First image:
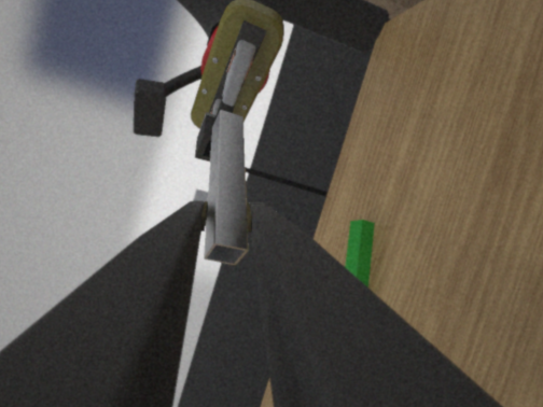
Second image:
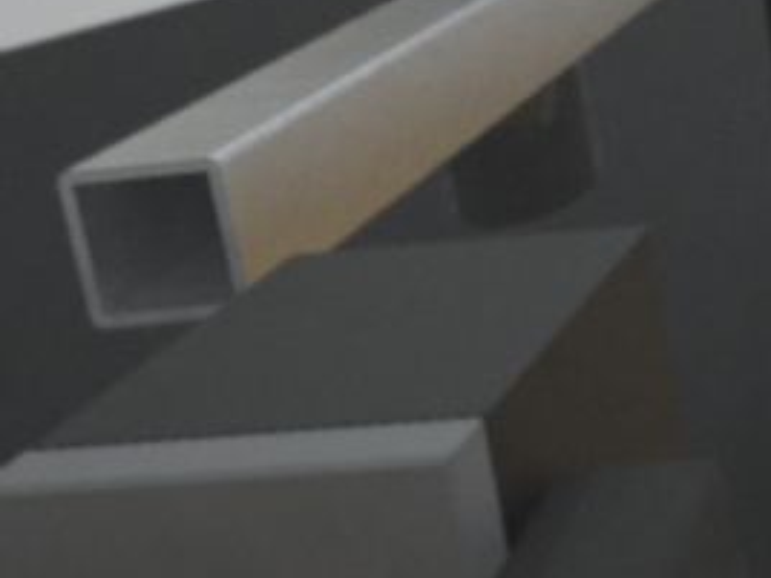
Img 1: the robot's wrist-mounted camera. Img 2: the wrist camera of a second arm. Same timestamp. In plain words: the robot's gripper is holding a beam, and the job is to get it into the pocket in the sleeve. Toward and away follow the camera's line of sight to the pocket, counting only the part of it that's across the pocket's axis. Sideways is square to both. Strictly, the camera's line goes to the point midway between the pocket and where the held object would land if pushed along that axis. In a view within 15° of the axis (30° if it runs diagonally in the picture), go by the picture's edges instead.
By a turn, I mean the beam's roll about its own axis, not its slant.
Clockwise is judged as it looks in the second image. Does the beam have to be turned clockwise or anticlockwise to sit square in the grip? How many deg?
Clockwise, 20 deg

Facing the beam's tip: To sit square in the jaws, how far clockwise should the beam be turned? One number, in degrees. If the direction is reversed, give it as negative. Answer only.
20

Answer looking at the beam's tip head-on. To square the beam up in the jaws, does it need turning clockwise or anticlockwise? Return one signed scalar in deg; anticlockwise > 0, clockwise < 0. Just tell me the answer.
-20
